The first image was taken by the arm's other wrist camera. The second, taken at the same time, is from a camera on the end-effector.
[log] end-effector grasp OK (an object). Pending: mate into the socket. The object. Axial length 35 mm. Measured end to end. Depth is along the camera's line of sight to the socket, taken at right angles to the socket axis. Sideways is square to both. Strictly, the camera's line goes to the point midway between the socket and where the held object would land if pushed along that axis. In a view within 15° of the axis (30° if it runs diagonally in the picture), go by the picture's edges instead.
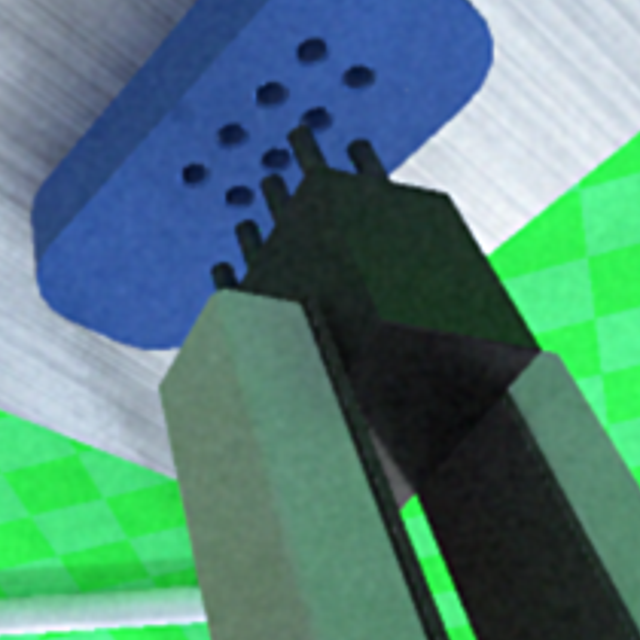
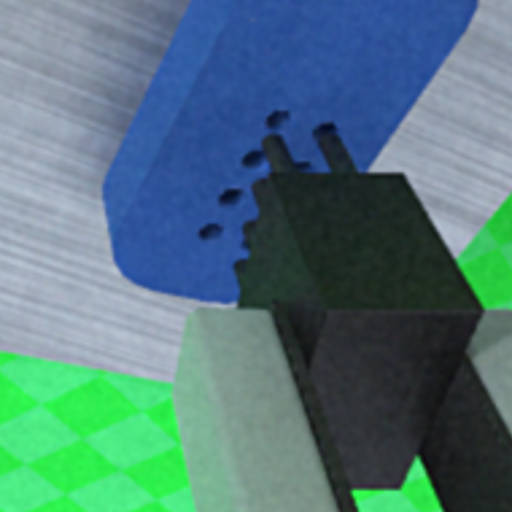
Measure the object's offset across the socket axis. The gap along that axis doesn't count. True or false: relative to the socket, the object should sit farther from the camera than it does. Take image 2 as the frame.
True
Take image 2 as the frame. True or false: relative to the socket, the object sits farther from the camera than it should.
False
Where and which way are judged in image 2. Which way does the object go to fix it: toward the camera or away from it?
Away from the camera, 5.3 mm.
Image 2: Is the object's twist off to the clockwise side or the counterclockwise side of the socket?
counterclockwise
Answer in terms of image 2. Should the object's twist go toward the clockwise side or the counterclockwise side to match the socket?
clockwise
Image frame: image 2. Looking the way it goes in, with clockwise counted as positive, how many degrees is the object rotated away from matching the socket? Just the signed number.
-16
